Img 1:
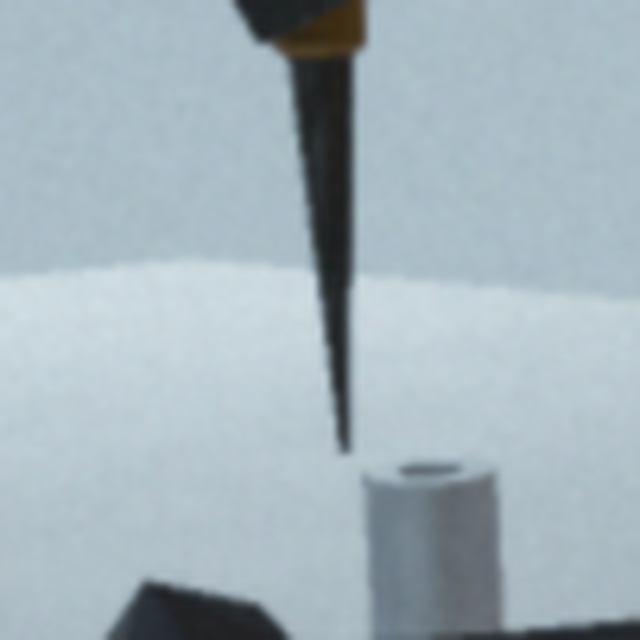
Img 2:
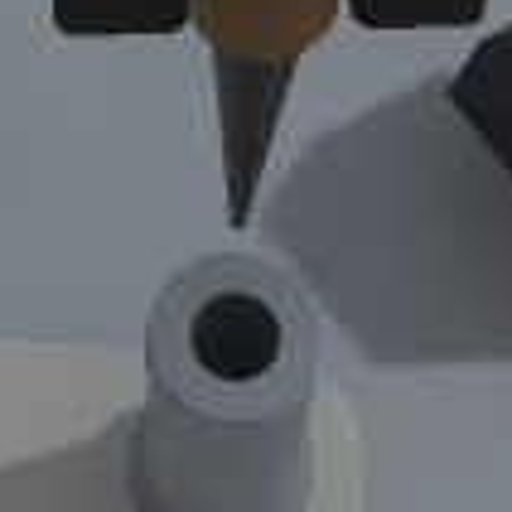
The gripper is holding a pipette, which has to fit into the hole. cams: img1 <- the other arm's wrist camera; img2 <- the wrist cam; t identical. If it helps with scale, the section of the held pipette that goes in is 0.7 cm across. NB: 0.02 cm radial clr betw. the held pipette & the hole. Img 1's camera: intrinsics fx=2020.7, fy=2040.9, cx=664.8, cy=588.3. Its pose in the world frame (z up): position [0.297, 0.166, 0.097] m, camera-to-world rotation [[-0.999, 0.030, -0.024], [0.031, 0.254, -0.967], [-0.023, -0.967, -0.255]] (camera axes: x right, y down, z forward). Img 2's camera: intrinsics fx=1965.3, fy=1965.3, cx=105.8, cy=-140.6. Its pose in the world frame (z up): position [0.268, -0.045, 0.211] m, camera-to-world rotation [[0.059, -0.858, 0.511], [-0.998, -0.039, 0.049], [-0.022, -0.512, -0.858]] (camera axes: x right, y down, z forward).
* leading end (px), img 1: [345, 454]
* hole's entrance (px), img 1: [430, 469]
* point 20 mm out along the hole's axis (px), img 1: [420, 281]
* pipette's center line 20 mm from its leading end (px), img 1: [333, 265]
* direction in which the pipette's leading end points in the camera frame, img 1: [0.02, 0.97, 0.26]
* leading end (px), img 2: [238, 222]
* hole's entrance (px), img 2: [235, 336]
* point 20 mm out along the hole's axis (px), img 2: [244, 252]
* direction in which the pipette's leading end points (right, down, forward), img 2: [0.02, 0.51, 0.86]
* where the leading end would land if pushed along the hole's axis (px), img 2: [237, 231]
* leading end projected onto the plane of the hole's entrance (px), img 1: [346, 472]
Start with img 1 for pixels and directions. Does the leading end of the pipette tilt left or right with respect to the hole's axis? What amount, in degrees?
0°
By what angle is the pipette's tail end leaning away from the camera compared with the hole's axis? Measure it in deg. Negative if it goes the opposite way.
0
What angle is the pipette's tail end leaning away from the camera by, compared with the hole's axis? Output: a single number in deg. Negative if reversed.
0
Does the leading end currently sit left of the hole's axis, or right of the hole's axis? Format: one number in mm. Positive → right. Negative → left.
-8.9
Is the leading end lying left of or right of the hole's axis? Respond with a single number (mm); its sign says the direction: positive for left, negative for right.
+8.9
